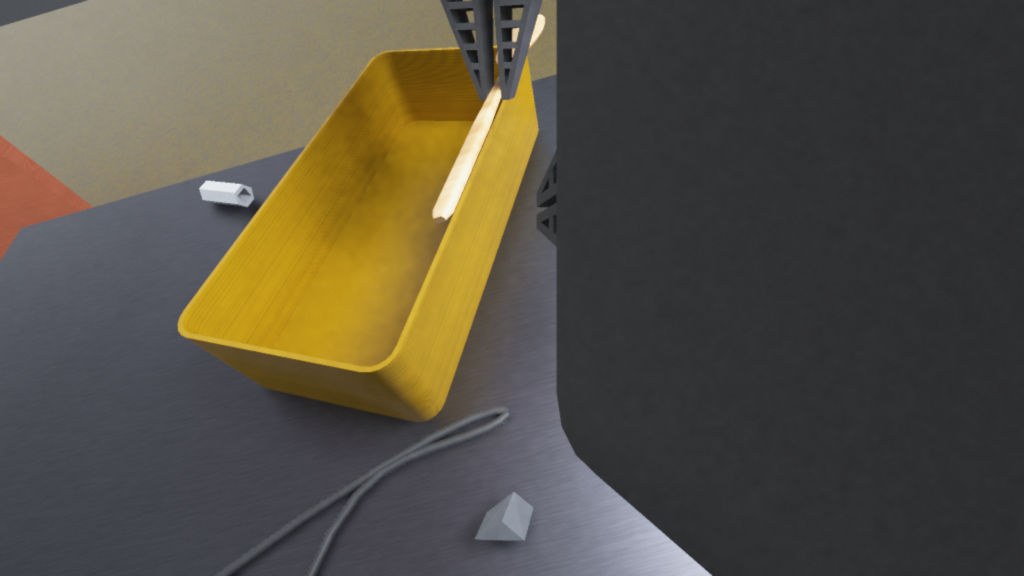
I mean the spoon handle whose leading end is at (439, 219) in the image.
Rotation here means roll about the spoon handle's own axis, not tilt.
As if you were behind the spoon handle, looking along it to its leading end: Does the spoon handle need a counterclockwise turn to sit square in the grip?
Yes
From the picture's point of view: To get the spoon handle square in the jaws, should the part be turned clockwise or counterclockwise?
Clockwise
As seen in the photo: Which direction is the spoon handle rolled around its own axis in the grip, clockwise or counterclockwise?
Counterclockwise
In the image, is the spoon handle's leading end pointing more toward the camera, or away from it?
Toward
